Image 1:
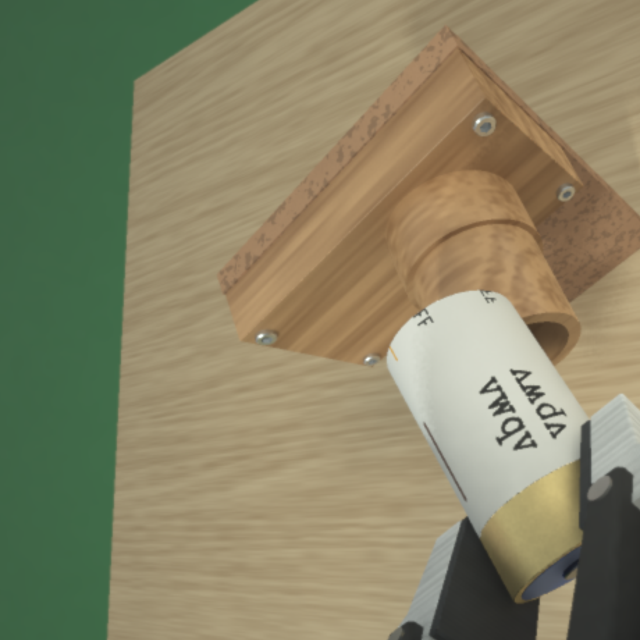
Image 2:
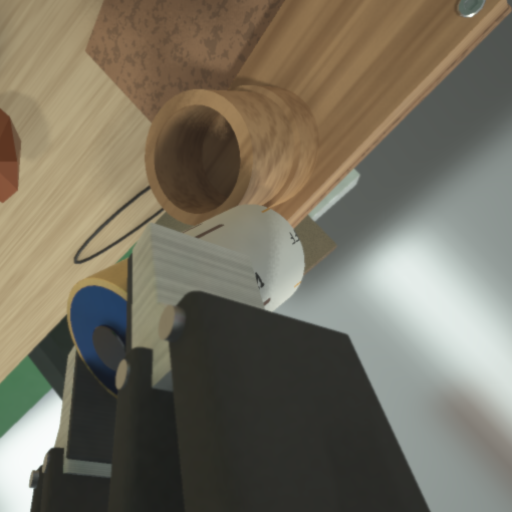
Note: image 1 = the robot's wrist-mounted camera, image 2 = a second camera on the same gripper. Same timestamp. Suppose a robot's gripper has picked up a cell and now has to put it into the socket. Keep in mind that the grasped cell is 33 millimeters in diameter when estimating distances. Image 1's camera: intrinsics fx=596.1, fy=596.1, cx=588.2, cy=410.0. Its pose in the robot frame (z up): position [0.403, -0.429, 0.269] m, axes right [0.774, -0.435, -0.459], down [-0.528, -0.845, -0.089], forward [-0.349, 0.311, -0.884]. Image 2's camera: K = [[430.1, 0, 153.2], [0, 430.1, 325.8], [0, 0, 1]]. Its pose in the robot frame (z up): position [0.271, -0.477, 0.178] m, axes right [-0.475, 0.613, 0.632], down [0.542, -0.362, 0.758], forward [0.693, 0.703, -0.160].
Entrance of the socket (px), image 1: [518, 356]
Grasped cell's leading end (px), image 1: [453, 340]
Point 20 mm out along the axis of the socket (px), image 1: [545, 412]
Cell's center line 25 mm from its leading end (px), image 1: [502, 421]
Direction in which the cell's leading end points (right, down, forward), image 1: [-0.52, -0.77, 0.36]
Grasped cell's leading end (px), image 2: [254, 256]
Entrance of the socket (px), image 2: [194, 161]
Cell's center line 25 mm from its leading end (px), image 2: [207, 287]
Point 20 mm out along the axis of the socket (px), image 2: [157, 168]
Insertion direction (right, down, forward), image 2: [0.61, -0.36, 0.70]
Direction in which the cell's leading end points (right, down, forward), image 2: [0.66, -0.43, 0.61]
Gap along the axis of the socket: 5.7 mm
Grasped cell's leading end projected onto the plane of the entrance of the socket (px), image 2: [262, 252]
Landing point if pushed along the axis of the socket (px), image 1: [444, 321]

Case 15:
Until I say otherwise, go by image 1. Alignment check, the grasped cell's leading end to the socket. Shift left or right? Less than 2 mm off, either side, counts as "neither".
Right

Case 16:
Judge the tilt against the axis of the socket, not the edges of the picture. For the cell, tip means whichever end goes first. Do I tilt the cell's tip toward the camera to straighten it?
Yes.

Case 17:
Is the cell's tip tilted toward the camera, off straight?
No.

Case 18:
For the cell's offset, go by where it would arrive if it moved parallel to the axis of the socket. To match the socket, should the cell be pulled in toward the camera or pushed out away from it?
Pushed out

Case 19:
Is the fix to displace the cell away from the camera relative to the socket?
Yes

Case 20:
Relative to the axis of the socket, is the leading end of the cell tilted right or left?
Left

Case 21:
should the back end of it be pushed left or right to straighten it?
left
